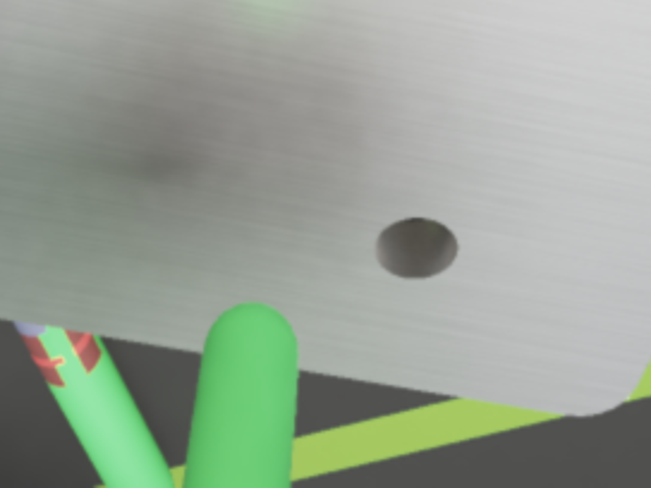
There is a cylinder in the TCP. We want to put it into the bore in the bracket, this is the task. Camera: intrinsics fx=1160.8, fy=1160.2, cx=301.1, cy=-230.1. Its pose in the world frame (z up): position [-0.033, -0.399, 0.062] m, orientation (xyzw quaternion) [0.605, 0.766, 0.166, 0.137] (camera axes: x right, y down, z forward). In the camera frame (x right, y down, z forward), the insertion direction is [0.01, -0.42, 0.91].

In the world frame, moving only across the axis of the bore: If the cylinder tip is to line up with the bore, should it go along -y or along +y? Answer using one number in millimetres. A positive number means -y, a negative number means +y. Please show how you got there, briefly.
Move right ≈ 14.6 mm, along [-0.26, 0.96, 0.00]
Move farther from the camera ≈ 11.3 mm, along [0.96, 0.26, 0.00]
y: 14.6 × 0.96 + 11.3 × 0.26 = 17.0 mm
Answer: -17.0
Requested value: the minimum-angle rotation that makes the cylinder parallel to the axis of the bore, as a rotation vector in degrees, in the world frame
[-3, 1, 0]
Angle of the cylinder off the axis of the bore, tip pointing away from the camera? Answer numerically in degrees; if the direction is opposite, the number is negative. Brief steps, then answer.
If it were straight, the cylinder would be seen about 50° from end-on
It's seen about 49° from end-on
Its rear end leans 50 - 49 = 1° closer to the camera, so its tip points farther from the camera
Answer: 1
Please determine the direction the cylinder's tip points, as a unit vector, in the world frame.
[0.02, 0.05, -1.00]
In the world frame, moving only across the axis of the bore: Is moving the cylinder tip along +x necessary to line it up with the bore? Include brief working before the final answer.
Move right ≈ 14.6 mm, along [-0.26, 0.96, 0.00]
Move farther from the camera ≈ 11.3 mm, along [0.96, 0.26, 0.00]
x: 14.6 × -0.26 + 11.3 × 0.96 = 7.1 mm
Answer: Yes
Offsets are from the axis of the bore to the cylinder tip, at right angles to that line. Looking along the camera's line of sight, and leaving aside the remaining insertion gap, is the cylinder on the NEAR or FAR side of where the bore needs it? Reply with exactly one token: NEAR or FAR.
NEAR
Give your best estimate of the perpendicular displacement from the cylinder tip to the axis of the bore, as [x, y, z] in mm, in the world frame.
[7.0, 17.0, 0.0]
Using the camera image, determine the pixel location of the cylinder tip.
(255, 315)
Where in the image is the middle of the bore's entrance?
(416, 248)
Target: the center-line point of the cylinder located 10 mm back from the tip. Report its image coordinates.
(242, 427)
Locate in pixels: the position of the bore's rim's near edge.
(416, 217)
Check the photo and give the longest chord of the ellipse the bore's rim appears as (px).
84
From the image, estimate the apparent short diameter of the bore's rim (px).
61
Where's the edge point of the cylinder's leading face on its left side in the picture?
(234, 315)
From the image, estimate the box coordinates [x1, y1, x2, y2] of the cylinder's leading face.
[234, 300, 275, 331]
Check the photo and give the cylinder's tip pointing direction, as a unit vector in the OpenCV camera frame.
[0.05, -0.39, 0.92]
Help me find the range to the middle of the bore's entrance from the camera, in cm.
12.5 cm
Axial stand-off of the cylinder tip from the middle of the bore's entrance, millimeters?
16.9 mm
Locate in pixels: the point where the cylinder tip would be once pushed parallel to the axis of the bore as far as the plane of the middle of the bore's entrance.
(263, 165)
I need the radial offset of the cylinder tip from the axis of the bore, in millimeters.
18.4
